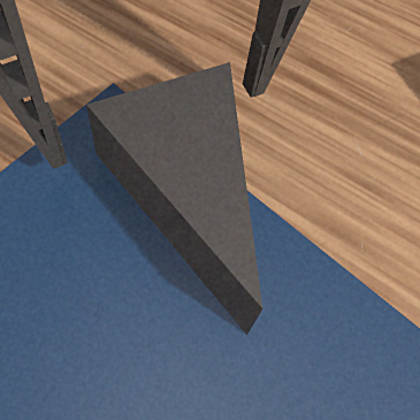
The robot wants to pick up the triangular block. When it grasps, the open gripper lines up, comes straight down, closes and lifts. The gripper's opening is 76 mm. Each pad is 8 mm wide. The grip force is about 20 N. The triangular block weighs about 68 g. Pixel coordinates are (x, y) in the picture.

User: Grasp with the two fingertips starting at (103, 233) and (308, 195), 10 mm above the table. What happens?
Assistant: It's held firmly, and lifts cleanly.
